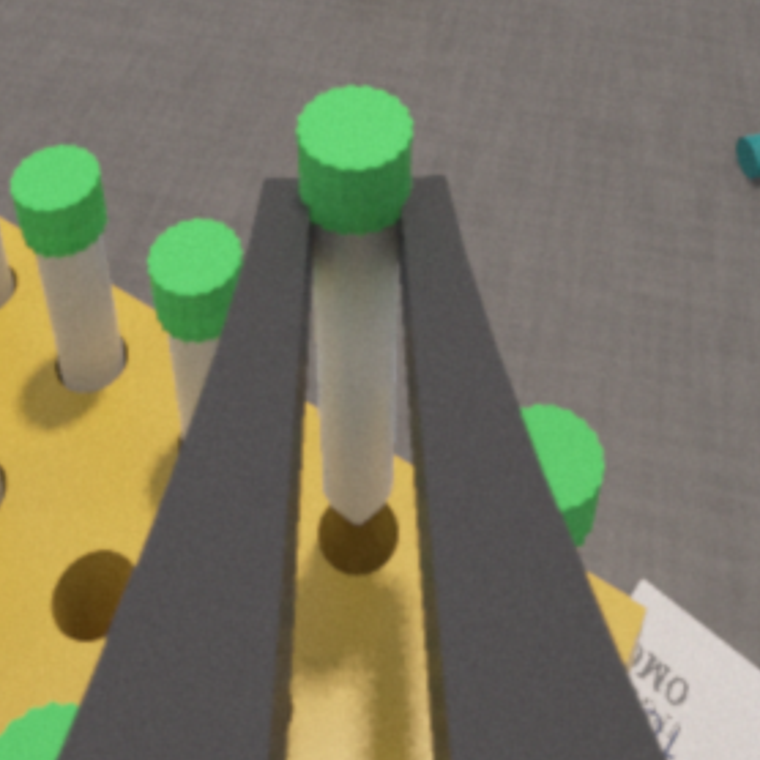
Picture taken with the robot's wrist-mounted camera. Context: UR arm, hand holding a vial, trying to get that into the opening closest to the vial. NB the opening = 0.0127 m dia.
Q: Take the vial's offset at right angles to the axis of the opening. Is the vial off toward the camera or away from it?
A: away
